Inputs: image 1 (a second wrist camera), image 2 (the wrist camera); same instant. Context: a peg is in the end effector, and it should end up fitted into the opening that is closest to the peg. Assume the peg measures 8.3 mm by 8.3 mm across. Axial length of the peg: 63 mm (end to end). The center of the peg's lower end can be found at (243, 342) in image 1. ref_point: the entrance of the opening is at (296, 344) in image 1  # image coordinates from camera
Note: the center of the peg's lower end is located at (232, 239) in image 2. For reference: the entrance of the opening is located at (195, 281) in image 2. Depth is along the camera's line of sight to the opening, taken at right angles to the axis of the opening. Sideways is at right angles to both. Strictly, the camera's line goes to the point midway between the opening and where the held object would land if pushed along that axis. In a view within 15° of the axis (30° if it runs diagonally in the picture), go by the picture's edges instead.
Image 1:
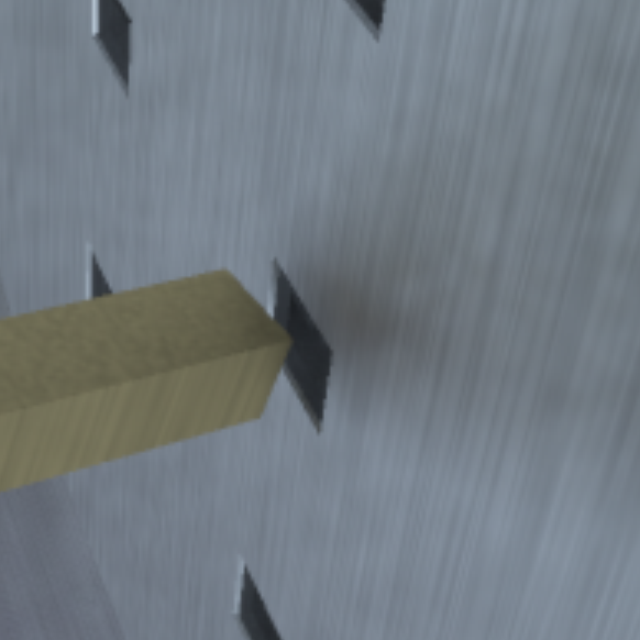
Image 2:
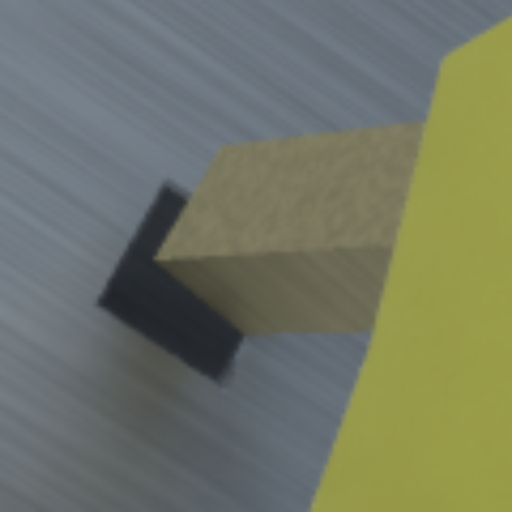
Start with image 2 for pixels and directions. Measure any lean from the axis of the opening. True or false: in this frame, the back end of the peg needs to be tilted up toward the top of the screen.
True

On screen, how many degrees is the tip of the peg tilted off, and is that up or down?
20°, up

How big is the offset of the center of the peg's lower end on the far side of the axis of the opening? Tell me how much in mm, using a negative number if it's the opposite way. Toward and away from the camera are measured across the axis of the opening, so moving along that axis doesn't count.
1.3

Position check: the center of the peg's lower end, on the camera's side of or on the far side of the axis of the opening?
far side

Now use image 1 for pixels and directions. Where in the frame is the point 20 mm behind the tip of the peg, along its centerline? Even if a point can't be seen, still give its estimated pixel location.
(37, 394)

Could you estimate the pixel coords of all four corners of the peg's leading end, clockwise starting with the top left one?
(226, 268), (292, 339), (260, 418), (197, 345)

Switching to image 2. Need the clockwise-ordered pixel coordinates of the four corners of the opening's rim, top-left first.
(168, 184), (283, 260), (224, 382), (103, 302)

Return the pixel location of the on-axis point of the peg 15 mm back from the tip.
(375, 228)

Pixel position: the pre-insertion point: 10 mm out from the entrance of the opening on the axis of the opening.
(267, 218)

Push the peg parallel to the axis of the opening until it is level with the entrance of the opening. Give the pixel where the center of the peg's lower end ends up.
(205, 263)

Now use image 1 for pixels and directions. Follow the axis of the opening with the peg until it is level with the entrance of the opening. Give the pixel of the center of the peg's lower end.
(288, 331)
